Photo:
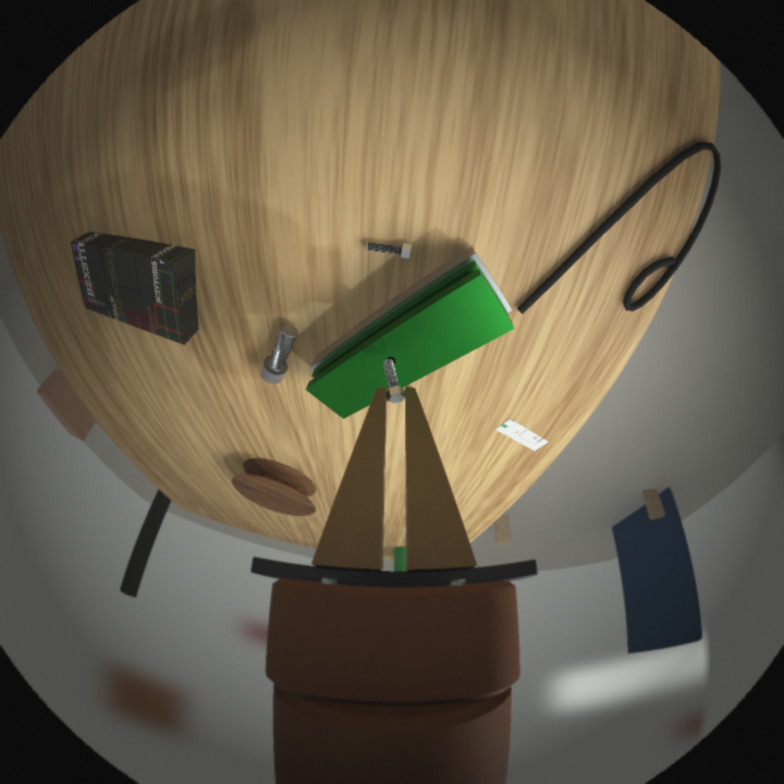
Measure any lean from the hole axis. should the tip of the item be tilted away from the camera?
yes

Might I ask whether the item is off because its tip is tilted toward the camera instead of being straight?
Yes

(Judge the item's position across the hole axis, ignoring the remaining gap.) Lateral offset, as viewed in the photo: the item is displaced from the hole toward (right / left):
Left

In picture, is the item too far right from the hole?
No

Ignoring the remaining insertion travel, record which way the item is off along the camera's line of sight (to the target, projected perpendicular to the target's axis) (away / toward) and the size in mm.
Toward, 4.0 mm

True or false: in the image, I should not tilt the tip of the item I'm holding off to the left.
True

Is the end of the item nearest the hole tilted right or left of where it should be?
left

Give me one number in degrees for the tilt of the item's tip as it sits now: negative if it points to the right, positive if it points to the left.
+18°
